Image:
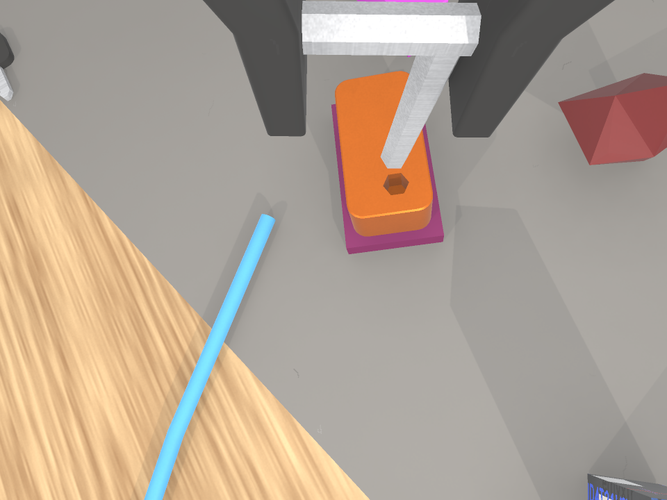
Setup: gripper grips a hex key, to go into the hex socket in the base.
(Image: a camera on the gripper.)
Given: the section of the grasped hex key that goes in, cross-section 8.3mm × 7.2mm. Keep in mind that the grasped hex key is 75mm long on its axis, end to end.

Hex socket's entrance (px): (396, 184)
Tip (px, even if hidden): (393, 157)
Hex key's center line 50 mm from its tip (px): (425, 84)
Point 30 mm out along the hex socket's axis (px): (392, 140)
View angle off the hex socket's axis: 24.3°
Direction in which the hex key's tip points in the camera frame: [-0.02, 0.13, 0.99]
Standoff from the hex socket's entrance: 19 mm
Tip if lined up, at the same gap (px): (394, 157)
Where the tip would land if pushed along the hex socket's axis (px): (395, 183)
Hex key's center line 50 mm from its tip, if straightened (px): (385, 49)

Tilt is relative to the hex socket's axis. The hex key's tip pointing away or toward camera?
away

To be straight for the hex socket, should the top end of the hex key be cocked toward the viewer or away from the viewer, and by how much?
Away from the viewer, 10.3°

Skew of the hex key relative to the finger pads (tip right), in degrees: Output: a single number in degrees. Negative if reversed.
0.0

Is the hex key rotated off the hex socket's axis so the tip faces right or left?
Left
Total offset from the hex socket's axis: 0 mm
